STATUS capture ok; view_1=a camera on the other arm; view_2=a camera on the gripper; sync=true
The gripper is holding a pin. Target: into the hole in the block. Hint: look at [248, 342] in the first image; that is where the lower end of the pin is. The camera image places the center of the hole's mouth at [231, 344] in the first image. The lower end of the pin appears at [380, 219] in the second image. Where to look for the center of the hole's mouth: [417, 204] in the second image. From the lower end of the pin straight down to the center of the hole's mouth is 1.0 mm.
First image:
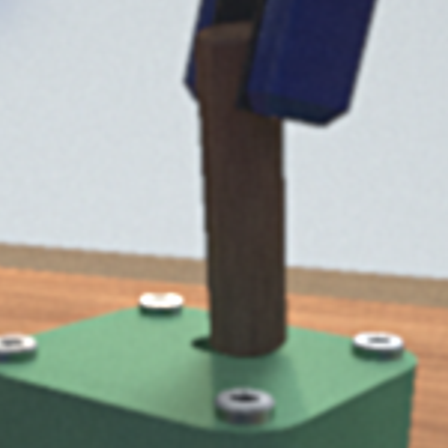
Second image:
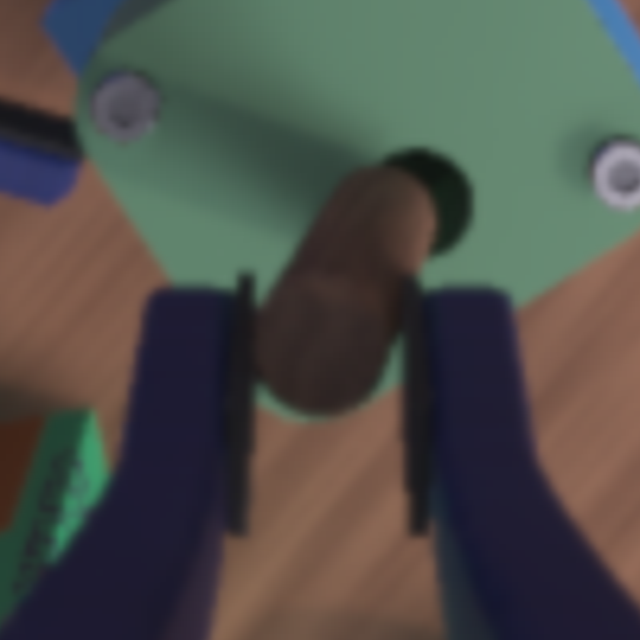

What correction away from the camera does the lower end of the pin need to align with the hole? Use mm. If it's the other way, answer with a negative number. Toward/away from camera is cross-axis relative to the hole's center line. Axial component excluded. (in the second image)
-1
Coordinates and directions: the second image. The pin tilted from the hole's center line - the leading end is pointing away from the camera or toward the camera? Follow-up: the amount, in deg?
Away, 9 degrees
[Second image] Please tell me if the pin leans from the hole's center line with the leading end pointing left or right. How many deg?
Right, 7 degrees
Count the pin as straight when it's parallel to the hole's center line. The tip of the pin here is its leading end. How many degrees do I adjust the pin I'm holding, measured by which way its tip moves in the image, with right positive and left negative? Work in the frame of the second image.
-7°
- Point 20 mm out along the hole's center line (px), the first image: [236, 181]
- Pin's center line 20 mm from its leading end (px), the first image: [243, 183]
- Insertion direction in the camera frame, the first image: [-0.01, 0.94, 0.33]
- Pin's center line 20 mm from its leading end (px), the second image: [350, 280]
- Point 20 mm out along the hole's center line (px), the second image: [430, 298]
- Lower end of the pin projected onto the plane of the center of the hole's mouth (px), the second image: [380, 214]
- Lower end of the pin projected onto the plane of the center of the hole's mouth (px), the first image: [248, 350]
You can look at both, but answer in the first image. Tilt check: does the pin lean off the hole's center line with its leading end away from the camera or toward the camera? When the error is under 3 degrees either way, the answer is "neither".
Away
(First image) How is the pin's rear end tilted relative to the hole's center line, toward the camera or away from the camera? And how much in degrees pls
Toward, 11 degrees
